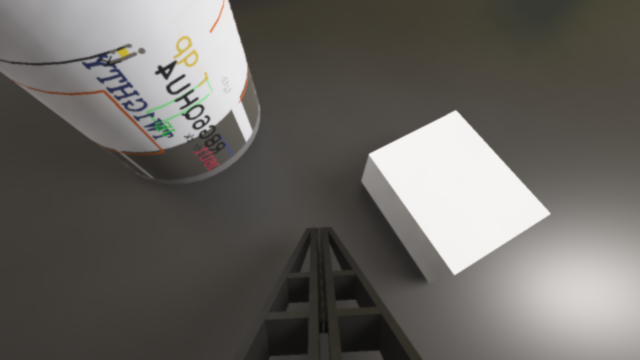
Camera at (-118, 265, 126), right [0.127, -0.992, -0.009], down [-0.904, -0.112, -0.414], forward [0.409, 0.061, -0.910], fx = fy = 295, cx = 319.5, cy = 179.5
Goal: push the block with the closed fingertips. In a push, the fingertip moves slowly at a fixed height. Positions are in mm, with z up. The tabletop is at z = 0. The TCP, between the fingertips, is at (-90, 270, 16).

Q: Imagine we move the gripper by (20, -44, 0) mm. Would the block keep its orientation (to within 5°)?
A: Yes

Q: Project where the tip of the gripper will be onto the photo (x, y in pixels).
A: (435, 196)

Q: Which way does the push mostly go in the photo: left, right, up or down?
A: right

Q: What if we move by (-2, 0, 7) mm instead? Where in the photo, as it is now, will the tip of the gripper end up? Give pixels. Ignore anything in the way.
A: (318, 232)

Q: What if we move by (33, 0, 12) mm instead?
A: (329, 141)

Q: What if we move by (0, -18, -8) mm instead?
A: (363, 242)
